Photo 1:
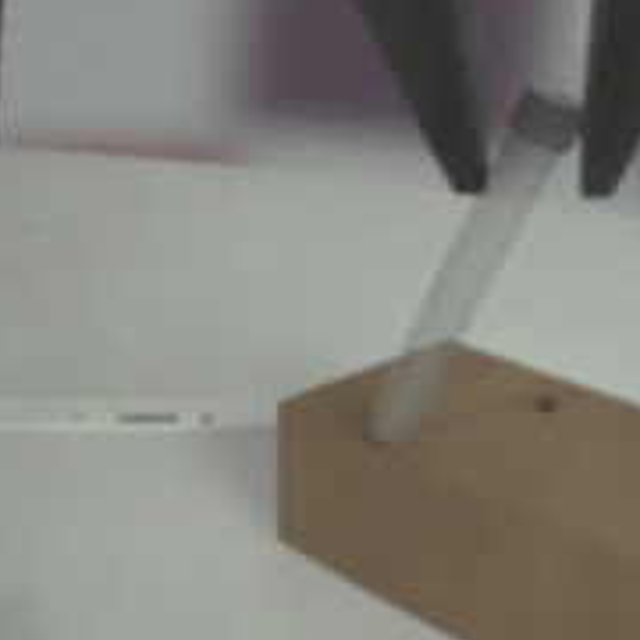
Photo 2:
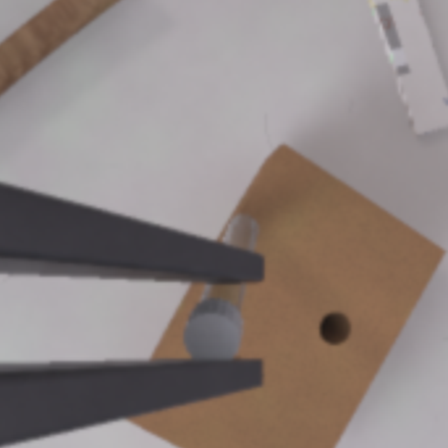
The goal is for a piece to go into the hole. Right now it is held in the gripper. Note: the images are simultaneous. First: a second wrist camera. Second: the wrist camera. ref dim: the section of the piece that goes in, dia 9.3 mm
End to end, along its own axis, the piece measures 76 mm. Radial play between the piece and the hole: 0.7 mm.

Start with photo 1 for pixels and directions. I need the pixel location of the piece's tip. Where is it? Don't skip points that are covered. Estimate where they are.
[388, 430]

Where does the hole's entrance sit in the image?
[536, 403]

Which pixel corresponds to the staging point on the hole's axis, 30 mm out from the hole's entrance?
[555, 283]

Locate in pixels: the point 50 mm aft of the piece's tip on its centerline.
[492, 224]

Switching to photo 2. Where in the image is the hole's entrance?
[335, 328]

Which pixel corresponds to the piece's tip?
[243, 228]

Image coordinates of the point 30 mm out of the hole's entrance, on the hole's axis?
[361, 341]

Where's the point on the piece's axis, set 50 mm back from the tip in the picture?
[225, 290]

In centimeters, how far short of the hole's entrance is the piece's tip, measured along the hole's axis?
0.27 cm

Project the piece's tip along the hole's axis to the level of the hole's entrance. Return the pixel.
[242, 228]

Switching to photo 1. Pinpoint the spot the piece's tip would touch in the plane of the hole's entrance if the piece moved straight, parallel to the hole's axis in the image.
[387, 441]

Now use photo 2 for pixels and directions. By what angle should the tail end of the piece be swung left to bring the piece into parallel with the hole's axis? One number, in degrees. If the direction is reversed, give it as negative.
-11

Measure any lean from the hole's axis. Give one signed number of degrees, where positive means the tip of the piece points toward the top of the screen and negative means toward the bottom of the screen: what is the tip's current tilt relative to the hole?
18

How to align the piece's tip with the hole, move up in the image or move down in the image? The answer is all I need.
Down

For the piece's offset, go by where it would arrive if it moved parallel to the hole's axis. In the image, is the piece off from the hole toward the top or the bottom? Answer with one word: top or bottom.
top
